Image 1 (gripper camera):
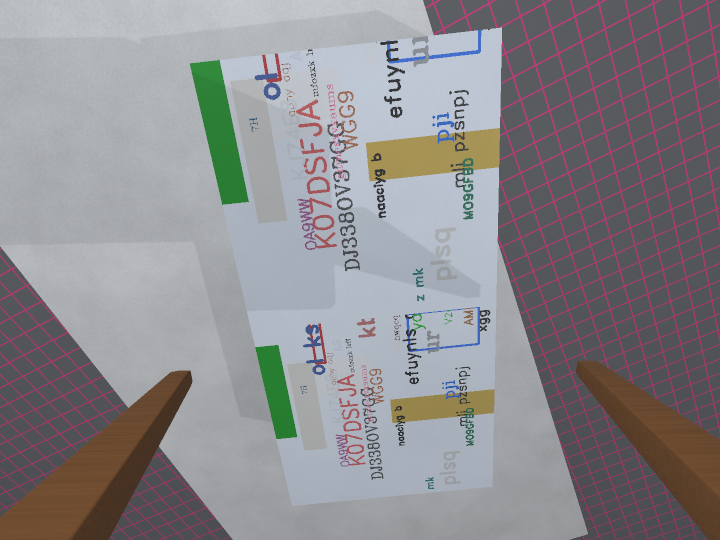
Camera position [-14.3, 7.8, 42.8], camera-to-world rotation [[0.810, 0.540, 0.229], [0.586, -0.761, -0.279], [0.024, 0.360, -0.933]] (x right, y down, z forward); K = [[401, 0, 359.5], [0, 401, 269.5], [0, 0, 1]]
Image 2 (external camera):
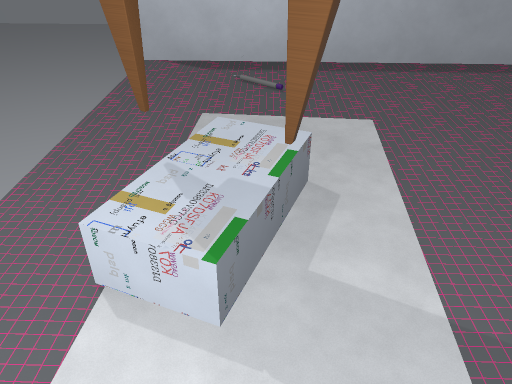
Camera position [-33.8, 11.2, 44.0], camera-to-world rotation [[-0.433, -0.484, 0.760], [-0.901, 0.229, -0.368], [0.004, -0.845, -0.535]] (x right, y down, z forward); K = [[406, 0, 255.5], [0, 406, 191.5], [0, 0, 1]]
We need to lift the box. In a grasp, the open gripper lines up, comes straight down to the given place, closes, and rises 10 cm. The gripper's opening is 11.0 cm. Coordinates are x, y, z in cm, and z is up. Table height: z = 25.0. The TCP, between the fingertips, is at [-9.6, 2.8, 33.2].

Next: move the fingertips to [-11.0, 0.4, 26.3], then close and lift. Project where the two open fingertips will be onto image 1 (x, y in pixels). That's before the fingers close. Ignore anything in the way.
[193, 305] and [436, 300]

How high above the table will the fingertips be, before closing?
1.3 cm

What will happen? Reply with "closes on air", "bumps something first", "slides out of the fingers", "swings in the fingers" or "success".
bumps something first

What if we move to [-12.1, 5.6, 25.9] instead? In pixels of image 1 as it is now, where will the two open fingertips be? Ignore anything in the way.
[233, 195] and [493, 190]
